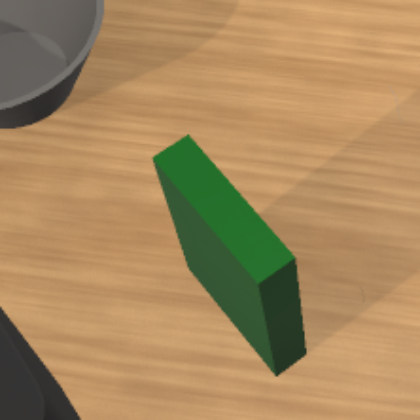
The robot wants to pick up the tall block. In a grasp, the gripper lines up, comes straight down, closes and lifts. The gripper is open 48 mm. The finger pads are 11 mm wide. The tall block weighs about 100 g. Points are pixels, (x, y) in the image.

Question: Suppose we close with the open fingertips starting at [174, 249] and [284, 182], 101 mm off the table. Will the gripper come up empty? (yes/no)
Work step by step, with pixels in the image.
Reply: Way in: clear.
Between the pads: nothing. They close 3 mm short of it.
Answer: yes
